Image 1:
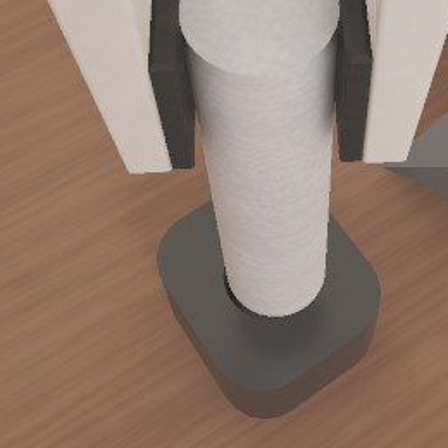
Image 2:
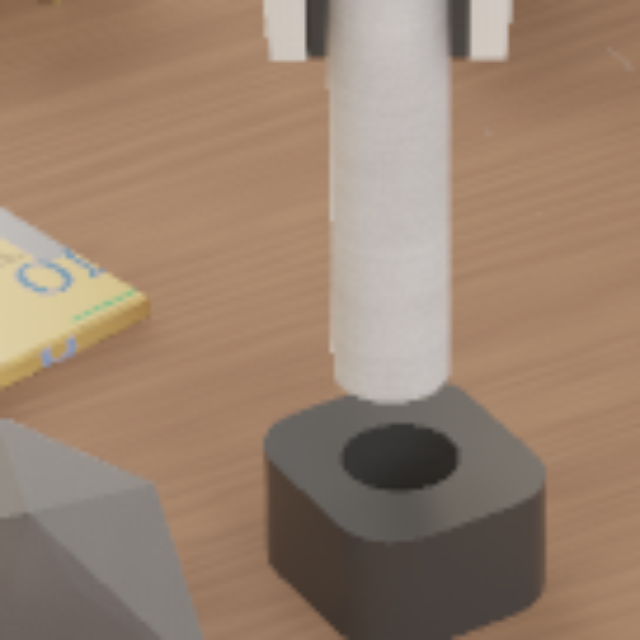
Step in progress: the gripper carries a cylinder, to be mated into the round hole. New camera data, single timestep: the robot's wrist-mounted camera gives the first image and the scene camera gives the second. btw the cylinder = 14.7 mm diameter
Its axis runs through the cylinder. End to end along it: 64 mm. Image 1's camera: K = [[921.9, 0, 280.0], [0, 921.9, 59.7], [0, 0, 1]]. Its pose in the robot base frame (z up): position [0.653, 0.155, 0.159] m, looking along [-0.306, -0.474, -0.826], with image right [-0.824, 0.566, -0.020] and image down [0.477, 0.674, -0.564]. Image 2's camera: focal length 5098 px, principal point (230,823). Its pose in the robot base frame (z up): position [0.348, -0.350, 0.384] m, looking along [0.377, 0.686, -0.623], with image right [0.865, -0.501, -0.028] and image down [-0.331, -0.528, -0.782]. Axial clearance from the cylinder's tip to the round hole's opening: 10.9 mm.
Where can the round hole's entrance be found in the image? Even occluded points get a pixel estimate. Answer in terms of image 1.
(270,273)

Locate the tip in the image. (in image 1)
(275,267)

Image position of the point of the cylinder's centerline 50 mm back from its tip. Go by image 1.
(264,90)

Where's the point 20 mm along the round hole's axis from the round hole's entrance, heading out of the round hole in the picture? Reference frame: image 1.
(266,221)

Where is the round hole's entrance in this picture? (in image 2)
(400,457)

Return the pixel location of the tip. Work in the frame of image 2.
(391,370)

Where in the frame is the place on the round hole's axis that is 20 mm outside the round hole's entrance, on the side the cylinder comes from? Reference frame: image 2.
(399,324)

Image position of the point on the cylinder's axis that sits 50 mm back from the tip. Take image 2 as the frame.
(388,19)

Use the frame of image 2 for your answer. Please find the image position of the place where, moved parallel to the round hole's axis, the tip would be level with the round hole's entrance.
(392,442)

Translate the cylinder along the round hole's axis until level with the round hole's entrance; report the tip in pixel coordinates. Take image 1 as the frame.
(277,293)

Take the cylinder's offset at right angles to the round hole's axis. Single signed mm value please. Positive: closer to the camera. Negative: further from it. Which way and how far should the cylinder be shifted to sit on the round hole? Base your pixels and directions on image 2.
3.4

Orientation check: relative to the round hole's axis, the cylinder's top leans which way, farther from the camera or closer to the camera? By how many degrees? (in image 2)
0°

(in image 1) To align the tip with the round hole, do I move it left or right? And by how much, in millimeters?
Left, 1.0 mm

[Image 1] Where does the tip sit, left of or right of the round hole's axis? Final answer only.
Right
